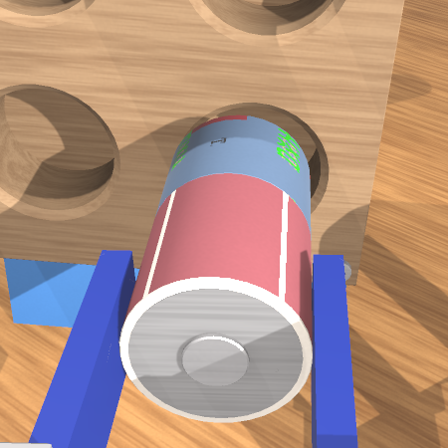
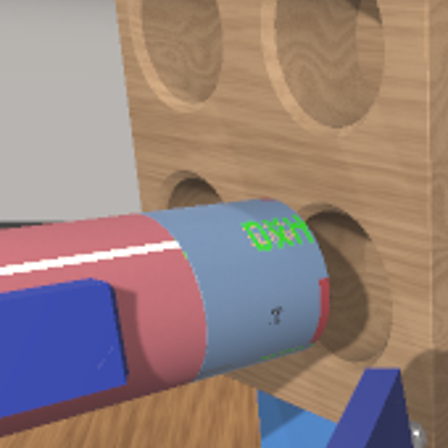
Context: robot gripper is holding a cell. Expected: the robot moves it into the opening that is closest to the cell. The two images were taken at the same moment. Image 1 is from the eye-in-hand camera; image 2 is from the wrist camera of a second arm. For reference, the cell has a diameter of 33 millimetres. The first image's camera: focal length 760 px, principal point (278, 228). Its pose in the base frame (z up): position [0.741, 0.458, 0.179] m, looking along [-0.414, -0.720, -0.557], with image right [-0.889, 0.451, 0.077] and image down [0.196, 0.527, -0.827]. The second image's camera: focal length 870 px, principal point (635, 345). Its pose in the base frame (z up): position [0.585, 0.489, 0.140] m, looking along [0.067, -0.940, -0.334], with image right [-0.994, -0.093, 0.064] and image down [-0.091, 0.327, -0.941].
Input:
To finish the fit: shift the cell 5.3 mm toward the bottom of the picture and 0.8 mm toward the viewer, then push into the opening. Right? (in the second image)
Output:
Yes. It's already straight, so go ahead.
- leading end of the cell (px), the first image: (240, 178)
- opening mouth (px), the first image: (252, 173)
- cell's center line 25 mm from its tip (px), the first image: (232, 237)
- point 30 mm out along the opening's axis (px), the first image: (244, 240)
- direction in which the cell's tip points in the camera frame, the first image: [0.03, -0.56, 0.83]
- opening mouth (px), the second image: (332, 289)
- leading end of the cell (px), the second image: (280, 276)
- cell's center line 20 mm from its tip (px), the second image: (189, 294)
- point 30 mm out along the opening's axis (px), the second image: (204, 319)
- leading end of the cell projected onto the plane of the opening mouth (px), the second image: (324, 267)
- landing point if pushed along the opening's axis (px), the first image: (243, 155)
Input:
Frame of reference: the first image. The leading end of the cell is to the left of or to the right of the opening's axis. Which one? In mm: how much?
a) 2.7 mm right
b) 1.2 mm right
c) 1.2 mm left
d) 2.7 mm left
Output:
d
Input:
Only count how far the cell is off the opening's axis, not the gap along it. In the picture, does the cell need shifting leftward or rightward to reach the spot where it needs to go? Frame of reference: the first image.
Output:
It needs shifting rightward.
